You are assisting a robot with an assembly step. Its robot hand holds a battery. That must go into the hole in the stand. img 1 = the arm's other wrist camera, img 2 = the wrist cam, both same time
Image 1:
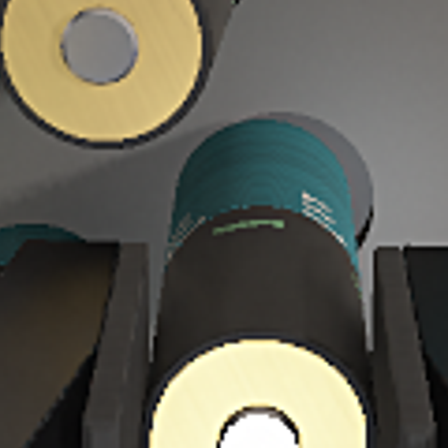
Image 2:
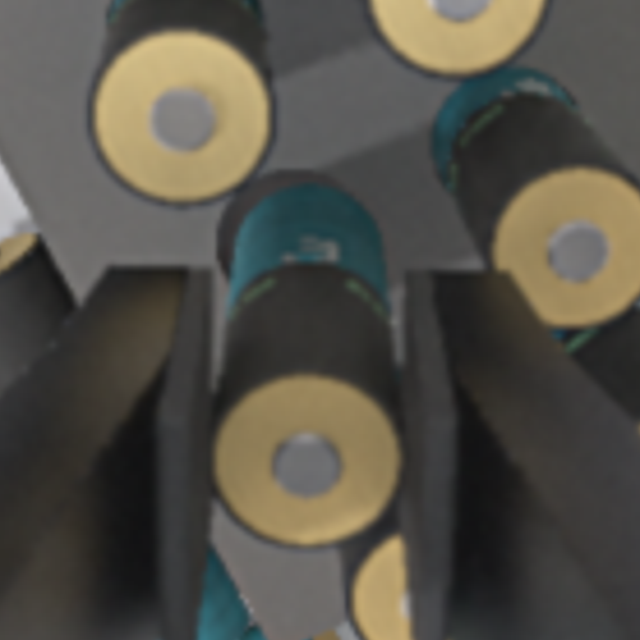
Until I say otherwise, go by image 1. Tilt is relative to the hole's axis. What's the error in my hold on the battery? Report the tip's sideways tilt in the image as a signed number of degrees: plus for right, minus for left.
-3°
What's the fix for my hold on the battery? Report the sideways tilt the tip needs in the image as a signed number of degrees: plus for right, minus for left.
3°
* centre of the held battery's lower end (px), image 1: (262, 203)
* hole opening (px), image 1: (282, 201)
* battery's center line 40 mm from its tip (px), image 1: (260, 381)
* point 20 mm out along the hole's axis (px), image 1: (268, 278)
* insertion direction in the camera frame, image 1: [0.03, -0.33, 0.95]
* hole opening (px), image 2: (293, 243)
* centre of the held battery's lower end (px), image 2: (310, 253)
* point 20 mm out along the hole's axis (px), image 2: (303, 309)
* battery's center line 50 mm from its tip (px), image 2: (306, 461)
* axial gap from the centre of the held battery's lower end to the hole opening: 0.21 cm
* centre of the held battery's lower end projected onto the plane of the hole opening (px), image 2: (308, 247)
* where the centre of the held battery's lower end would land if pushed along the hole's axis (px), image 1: (264, 195)
